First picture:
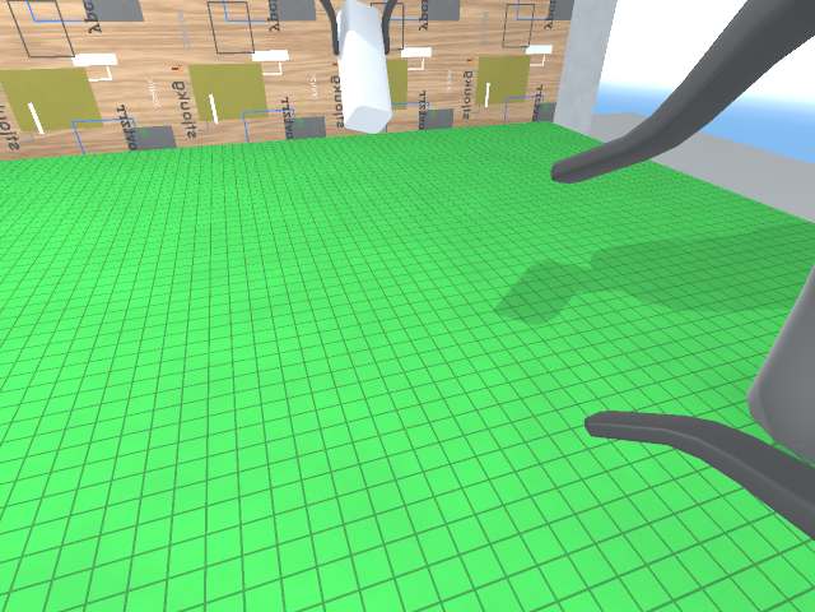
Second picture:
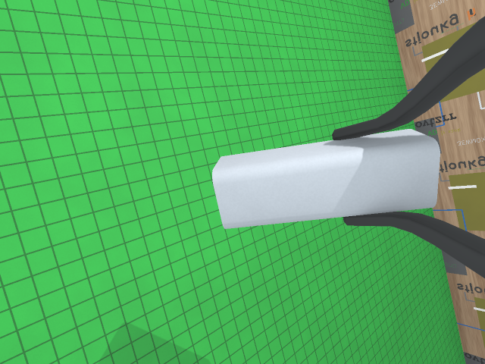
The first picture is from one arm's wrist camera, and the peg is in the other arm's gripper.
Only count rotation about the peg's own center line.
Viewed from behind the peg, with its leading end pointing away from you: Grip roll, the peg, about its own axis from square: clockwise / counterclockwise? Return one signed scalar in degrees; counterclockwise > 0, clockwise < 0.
+22.0
